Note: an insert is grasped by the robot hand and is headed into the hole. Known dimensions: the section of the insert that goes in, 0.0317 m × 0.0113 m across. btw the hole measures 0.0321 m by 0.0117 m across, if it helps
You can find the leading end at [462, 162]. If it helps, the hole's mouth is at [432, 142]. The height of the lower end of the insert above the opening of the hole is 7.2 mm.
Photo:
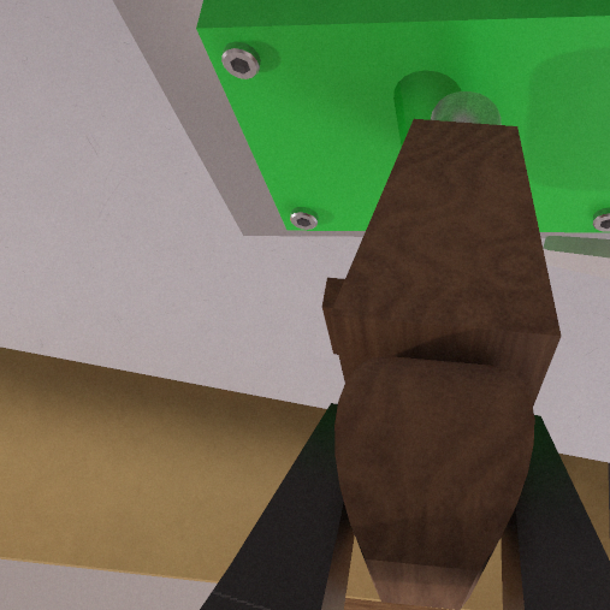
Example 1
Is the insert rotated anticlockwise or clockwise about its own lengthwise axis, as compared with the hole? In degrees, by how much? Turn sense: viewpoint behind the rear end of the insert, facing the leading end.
5.2° clockwise
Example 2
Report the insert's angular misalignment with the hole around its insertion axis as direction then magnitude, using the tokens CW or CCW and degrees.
CW 5.2
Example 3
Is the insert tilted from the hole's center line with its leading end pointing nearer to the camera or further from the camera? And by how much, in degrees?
2.2° further
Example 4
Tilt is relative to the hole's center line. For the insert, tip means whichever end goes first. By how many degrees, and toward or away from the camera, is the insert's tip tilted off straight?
2.2 degrees, away from the camera.
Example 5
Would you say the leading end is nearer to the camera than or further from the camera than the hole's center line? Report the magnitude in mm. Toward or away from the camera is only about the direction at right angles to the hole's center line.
4 mm nearer
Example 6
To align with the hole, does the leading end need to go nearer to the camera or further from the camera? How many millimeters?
4 mm further
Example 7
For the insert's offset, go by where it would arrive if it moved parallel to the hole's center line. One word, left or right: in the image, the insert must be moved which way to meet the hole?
left
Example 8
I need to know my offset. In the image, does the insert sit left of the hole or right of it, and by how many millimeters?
Right of it, 6 mm
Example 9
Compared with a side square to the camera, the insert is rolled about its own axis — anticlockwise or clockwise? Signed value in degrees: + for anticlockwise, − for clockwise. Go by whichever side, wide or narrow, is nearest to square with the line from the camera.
0.5
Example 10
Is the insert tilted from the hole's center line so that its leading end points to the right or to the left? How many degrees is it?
1.4° right
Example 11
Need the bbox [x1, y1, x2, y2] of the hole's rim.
[393, 71, 466, 198]
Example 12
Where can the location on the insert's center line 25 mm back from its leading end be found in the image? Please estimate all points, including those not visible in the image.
[450, 284]
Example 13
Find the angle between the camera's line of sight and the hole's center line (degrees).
48.0
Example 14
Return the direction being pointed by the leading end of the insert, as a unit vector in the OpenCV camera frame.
[0.10, -0.92, 0.38]
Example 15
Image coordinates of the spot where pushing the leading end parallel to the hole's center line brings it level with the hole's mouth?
[464, 129]
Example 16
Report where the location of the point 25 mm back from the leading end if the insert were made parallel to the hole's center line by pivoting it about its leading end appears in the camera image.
[454, 288]
